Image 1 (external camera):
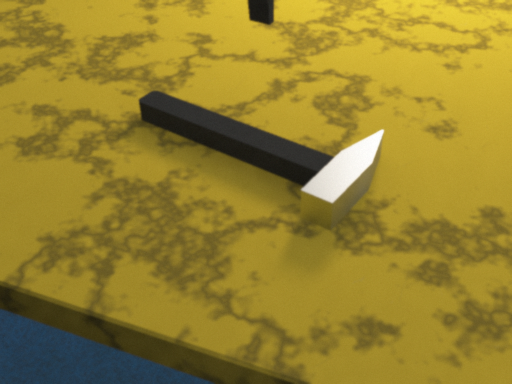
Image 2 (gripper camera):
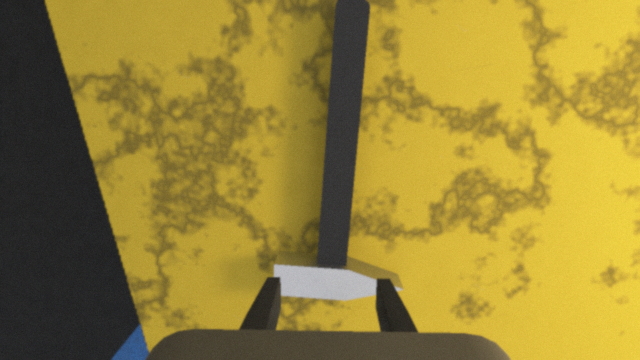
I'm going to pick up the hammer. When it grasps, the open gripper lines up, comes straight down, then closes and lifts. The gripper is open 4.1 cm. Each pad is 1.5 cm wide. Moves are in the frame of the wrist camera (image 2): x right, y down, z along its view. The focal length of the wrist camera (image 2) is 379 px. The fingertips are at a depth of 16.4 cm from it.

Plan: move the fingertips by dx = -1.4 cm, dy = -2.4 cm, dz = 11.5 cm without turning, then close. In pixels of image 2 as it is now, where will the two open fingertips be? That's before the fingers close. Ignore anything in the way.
(278, 213) and (334, 213)

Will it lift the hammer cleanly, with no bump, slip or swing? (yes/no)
no

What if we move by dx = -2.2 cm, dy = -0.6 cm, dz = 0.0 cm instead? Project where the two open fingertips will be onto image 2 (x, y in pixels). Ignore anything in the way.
(229, 278) and (323, 279)

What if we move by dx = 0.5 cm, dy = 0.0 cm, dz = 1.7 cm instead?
(295, 281) and (381, 282)

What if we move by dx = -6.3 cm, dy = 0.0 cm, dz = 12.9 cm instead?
(217, 242) and (269, 243)
